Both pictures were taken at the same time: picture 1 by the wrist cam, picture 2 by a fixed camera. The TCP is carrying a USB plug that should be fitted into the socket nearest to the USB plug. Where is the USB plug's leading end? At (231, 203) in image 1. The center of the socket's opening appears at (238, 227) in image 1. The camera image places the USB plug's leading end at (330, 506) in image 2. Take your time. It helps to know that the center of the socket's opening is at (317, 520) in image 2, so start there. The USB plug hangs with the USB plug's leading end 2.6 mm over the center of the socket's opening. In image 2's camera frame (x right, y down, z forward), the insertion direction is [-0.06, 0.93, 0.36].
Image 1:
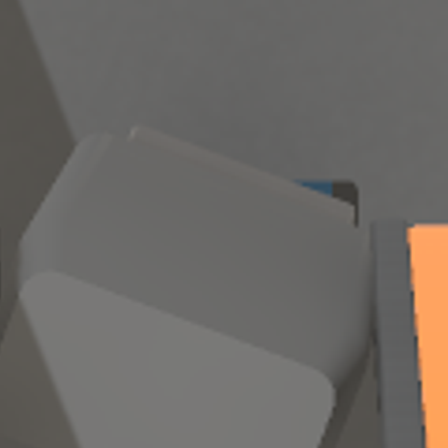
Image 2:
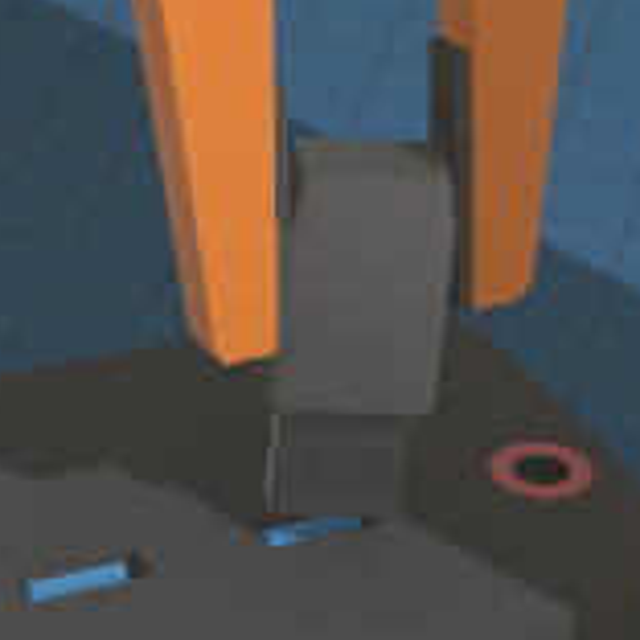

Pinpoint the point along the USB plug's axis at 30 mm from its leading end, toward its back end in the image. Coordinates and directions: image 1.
(171, 362)

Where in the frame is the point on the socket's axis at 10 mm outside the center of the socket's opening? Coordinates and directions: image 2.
(323, 427)

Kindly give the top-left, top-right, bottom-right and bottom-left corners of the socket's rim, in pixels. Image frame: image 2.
(246, 521), (363, 495), (387, 520), (270, 547)

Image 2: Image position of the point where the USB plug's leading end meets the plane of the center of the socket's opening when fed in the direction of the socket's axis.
(328, 530)

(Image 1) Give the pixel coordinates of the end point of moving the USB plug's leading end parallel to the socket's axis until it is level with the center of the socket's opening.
(233, 191)

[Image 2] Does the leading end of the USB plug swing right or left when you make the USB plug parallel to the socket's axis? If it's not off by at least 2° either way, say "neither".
right

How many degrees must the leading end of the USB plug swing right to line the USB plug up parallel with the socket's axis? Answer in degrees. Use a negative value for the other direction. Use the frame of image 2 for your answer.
+2.8

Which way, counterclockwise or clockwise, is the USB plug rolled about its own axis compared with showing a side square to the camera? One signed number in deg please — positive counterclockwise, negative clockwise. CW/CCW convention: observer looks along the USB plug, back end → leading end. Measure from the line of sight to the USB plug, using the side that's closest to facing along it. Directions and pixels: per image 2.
+9.6

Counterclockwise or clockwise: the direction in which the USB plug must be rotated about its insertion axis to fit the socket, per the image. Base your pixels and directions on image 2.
counterclockwise

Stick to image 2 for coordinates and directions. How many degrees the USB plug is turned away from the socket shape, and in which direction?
21.4° clockwise

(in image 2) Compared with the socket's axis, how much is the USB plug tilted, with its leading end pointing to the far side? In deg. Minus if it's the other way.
-1.4

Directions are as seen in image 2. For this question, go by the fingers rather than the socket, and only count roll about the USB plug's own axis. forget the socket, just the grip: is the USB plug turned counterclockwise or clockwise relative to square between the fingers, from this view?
clockwise

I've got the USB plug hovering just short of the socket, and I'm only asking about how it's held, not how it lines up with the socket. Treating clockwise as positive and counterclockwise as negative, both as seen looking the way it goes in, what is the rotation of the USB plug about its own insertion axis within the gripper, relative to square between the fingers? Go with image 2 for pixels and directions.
21.4°

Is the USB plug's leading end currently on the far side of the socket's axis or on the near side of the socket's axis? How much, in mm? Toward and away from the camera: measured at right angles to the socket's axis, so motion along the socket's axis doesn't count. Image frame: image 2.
near side, 1.5 mm

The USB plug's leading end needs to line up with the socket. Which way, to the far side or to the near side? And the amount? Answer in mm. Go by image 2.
far side, 1.5 mm
